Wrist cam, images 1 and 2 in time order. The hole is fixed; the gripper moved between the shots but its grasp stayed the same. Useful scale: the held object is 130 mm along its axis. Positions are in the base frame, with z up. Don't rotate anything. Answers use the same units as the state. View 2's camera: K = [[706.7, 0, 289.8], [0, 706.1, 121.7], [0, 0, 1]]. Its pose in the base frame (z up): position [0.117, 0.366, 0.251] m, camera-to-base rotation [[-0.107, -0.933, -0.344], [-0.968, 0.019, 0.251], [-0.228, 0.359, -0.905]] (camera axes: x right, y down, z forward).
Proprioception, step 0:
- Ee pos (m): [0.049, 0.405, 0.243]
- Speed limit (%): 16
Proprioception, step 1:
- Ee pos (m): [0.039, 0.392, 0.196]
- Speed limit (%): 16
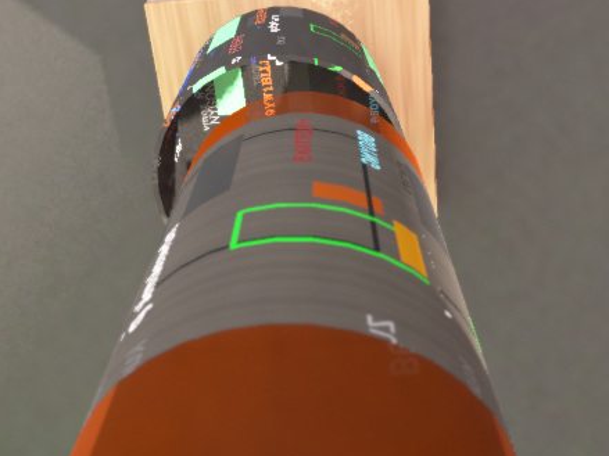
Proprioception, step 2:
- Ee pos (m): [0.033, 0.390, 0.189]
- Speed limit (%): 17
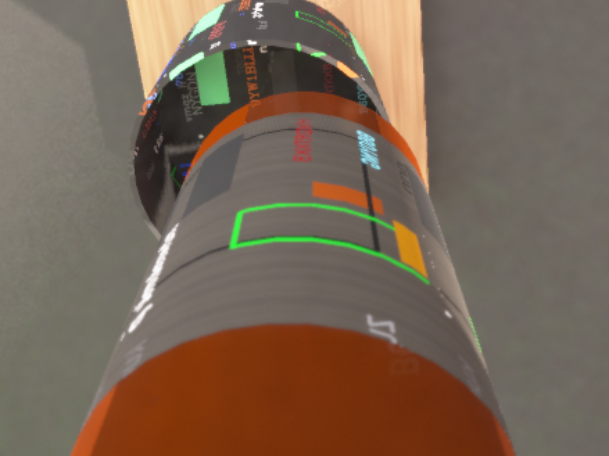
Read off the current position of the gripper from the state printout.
[0.033, 0.390, 0.189]
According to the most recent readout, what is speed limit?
17%
